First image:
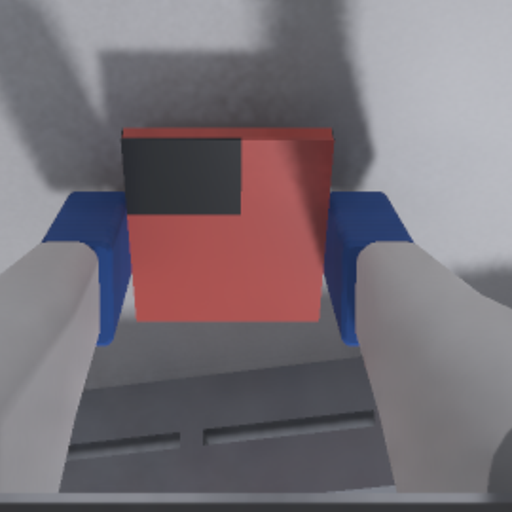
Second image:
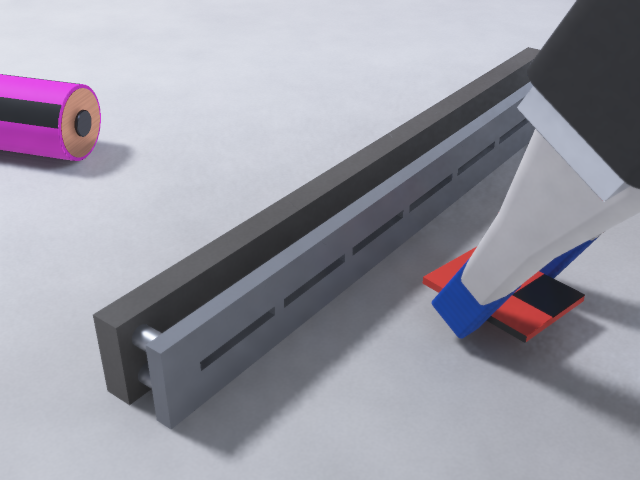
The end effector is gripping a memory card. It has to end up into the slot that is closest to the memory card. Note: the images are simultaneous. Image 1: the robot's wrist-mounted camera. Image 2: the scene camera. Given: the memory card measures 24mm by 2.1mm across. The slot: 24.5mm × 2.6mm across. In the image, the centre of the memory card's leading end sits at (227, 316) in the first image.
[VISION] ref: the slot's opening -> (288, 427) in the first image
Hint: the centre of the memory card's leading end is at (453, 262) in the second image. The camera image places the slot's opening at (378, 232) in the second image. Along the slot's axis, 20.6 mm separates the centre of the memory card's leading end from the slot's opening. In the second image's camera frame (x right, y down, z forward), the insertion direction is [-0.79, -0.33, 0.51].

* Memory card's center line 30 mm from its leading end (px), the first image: (227, 146)
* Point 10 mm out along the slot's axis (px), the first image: (276, 384)
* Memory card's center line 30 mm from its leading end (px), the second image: (549, 314)
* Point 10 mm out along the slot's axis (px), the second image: (410, 244)
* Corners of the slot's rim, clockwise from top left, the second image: (352, 247), (403, 209), (402, 217), (352, 256)
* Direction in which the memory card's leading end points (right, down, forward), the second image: [-0.66, -0.40, 0.63]
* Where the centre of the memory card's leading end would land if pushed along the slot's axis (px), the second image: (387, 236)
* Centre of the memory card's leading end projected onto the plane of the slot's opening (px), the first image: (254, 408)
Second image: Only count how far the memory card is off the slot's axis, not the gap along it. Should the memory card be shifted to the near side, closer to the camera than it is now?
Yes
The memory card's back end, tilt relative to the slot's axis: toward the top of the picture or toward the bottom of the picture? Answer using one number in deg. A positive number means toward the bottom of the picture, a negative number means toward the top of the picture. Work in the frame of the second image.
6
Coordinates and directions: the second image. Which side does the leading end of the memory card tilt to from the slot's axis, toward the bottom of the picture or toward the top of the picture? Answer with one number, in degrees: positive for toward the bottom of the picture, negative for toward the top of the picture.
-6
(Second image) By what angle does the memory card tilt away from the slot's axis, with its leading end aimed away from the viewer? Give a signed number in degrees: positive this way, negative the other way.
9
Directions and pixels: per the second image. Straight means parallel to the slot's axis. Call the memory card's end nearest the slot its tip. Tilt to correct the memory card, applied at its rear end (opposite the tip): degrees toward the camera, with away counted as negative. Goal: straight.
-9°
